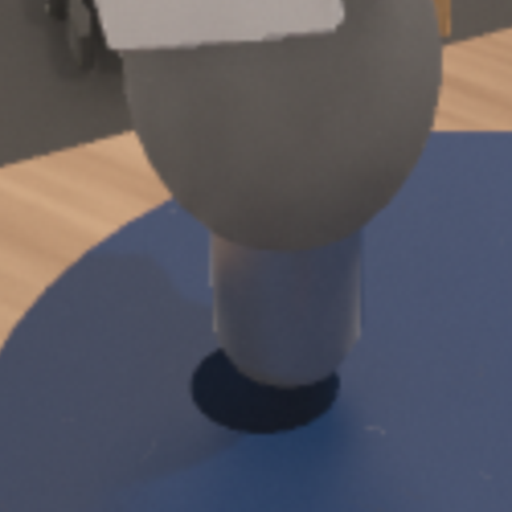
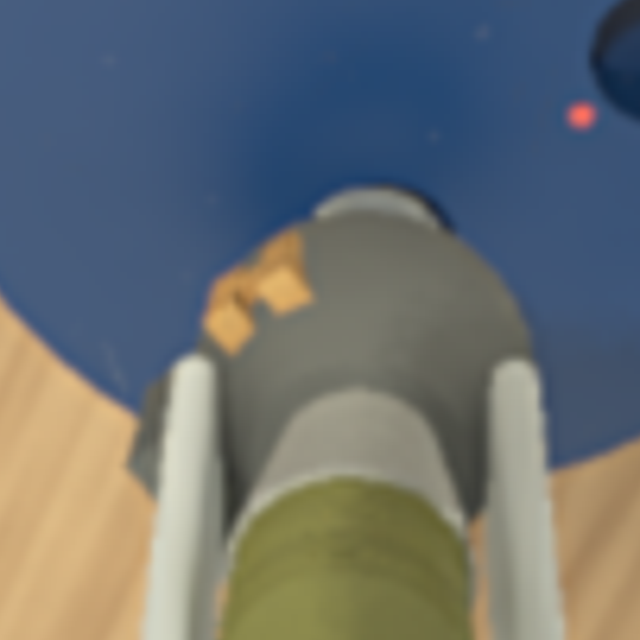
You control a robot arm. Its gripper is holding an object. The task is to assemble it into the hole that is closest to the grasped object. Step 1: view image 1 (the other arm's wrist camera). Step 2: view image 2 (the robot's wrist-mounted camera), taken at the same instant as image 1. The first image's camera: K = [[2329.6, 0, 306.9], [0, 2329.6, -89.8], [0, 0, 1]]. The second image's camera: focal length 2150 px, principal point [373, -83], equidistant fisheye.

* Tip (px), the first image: [288, 349]
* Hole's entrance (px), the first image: [264, 384]
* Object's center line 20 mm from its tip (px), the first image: [285, 183]
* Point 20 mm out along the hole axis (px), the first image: [260, 221]
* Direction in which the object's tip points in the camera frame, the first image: [0.01, 0.89, 0.46]
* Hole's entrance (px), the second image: [386, 253]
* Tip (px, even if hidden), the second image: [373, 246]
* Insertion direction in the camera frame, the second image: [0.01, -0.22, 0.98]
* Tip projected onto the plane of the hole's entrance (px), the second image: [373, 233]
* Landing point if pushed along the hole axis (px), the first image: [288, 378]

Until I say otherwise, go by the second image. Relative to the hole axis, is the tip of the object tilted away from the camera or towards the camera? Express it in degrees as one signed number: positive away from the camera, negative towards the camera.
0

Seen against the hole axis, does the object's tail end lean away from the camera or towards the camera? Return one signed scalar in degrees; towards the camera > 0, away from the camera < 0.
0

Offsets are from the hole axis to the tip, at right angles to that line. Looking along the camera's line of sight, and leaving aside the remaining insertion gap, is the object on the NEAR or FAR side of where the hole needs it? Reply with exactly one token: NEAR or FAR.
NEAR

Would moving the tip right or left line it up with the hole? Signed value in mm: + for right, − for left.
1.3

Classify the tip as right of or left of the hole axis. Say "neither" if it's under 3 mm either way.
neither

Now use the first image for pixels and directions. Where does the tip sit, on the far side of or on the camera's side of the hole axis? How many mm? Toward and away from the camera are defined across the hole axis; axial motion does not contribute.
0.8 mm to the far side
